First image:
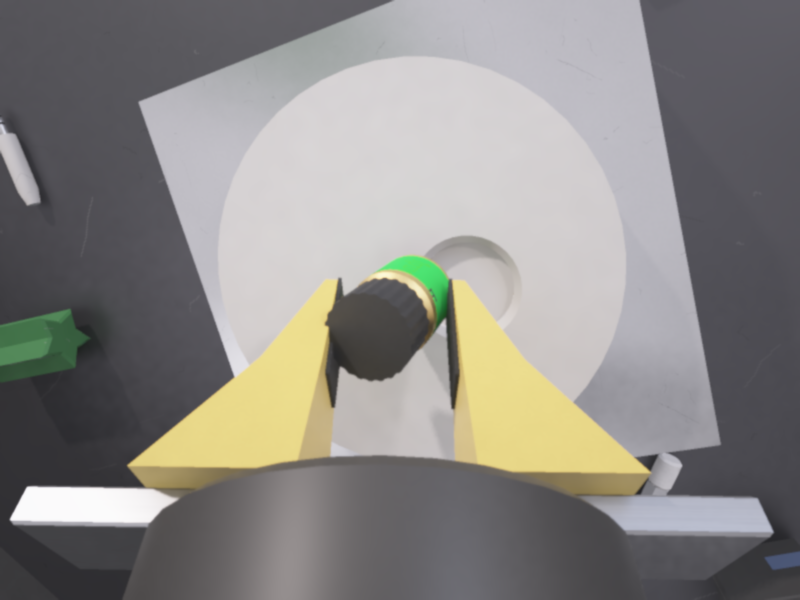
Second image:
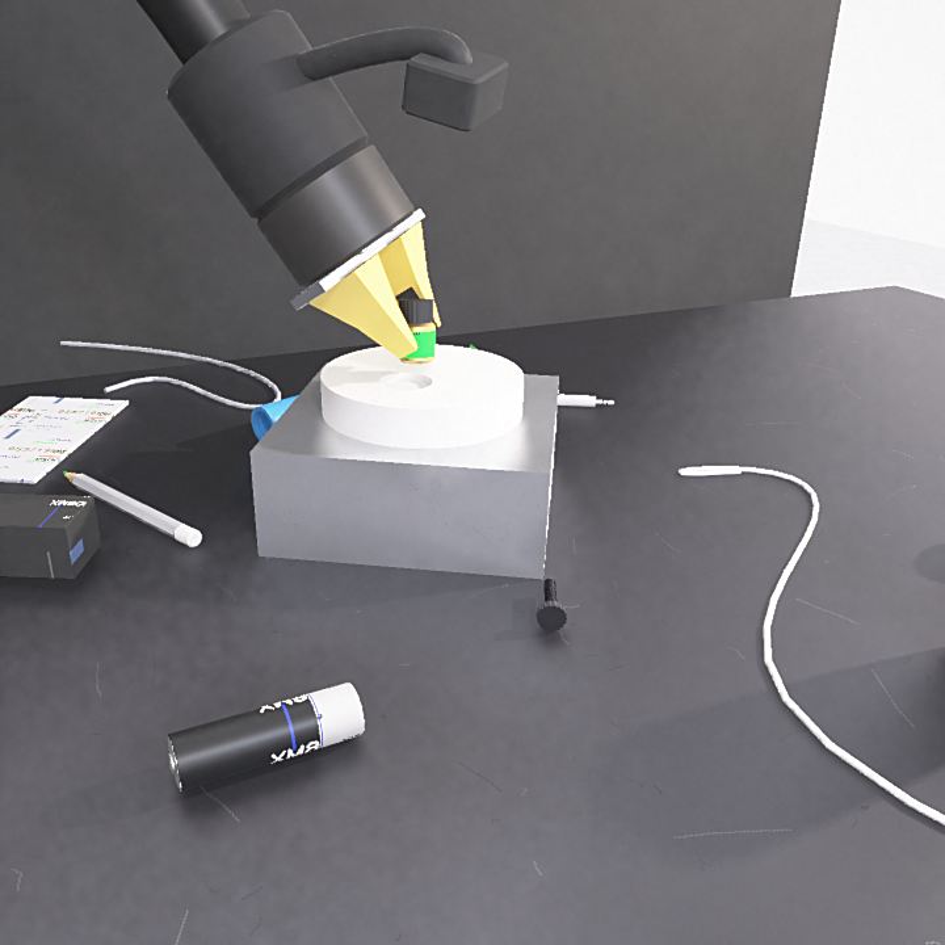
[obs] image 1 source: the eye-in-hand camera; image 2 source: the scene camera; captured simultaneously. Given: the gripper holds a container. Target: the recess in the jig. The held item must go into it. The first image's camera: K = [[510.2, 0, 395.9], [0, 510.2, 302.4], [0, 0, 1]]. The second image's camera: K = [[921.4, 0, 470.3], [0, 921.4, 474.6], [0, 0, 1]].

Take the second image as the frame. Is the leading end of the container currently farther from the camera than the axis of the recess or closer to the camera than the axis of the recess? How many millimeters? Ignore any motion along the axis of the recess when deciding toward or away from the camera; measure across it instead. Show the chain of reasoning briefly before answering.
The second image: leading end at [417, 362], recess at [405, 381]
The first image: leading end at [417, 290], recess at [466, 289]
Let g be the gap along the axis, d the offset away from the second image's camera, and s the offset to the right in the second image
s ≈ 6.1 mm
In the second image it looks 10.7 mm out along the axis: 0.95 g + 0.32 d = 10.7
In the first image it looks -12.0 mm across the axis (right is positive): -0.74 d - 0.68 s = -12.0
Solving: g = 7.7 mm, d = 10.6 mm
So: 10.6 mm farther

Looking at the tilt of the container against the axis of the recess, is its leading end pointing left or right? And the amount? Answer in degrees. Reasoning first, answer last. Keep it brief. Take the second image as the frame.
Leading end at [417, 362]
30 mm back along its center line: [416, 307]
If it were straight, that would be at [417, 309]
The difference has a component of 1.0 px left
At about 1.83 px/mm, that's 1.0 / 1.83 = 0.5 mm
Its tail end leans asin(0.5 / 30) = 1° that way, so its leading end points right
So: 1° right

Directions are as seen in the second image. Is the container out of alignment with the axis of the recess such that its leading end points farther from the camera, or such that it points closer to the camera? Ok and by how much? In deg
9° closer

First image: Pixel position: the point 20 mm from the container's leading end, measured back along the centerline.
[391, 315]

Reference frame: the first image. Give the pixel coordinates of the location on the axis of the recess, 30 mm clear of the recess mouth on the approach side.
[456, 317]

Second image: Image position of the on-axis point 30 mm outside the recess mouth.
[405, 328]

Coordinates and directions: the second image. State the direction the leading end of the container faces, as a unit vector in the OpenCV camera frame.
[0.00, 0.96, 0.26]

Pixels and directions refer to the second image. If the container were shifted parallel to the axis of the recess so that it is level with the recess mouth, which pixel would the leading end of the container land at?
[416, 375]

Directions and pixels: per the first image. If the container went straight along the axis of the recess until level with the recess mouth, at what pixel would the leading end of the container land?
[421, 285]

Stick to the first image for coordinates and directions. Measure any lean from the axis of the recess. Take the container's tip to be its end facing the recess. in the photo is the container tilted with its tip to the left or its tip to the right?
right
